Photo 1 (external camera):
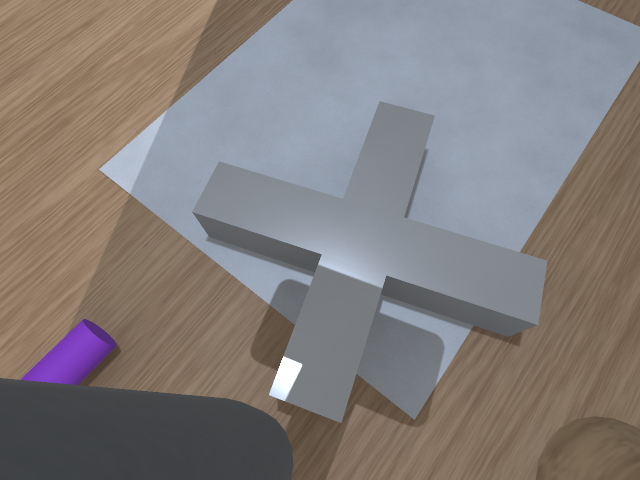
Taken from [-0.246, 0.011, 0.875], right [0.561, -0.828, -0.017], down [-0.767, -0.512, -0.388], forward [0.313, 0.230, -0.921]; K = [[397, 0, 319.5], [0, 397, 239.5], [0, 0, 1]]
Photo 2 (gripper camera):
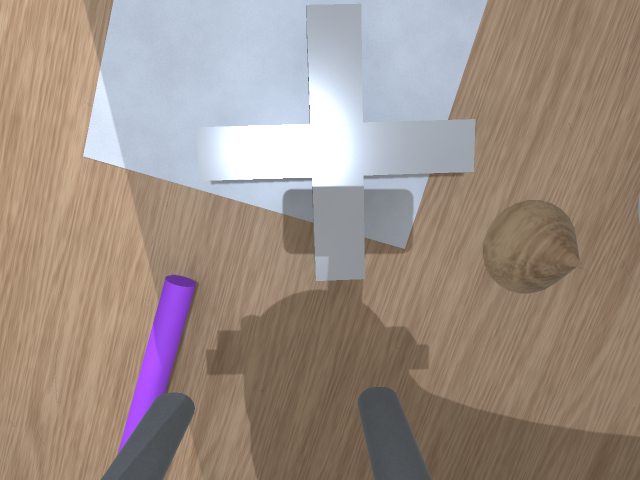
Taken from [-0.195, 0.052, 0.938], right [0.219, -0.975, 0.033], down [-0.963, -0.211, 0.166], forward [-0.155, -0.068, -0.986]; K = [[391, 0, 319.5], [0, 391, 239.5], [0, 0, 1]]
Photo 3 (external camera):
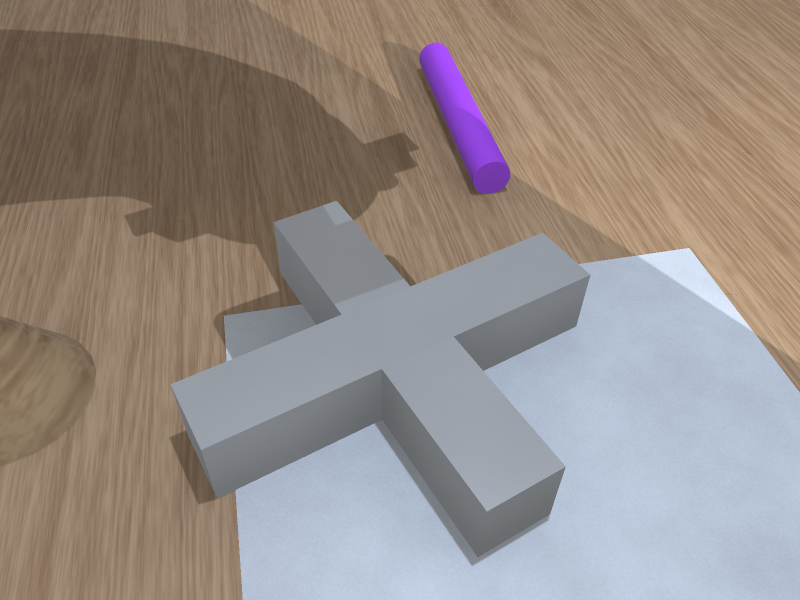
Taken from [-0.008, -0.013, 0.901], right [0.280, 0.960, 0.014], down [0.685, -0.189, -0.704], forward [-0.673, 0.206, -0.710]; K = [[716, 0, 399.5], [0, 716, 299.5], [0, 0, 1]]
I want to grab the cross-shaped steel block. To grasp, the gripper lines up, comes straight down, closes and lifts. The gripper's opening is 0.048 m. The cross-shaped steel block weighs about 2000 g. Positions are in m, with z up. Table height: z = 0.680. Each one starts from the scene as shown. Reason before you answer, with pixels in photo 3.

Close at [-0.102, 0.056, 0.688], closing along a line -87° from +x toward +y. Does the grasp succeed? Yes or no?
Open fingertips: [447, 550] and [583, 505]
Their height above the table: 0.008 m
Way in: clear.
The fingers overlap it by 0.022 m from their tips.
They meet a corner or a slope.
That's too steep for friction to hold.
Answer: No

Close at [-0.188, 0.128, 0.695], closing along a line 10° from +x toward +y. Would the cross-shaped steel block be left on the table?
Open fingertips: [564, 252] and [636, 325]
Their height above the table: 0.015 m
Way in: clear.
Between the pads: nothing. They close 0.005 m to the side of it.
Answer: Yes.
